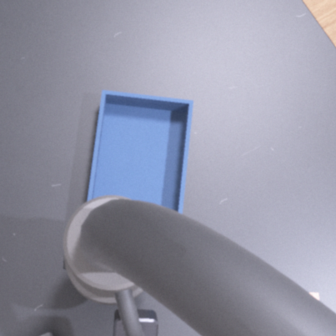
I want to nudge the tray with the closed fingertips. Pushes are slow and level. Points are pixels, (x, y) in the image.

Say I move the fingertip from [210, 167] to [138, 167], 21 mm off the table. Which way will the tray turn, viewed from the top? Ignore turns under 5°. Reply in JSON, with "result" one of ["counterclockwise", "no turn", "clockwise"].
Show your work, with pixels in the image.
In the image, it goes mostly left.
The center of mass is at [138, 168].
The push's line passes through the center of mass.
Pushing left, through the center of mass, slides it with almost no turn.
Answer: {"result": "no turn"}
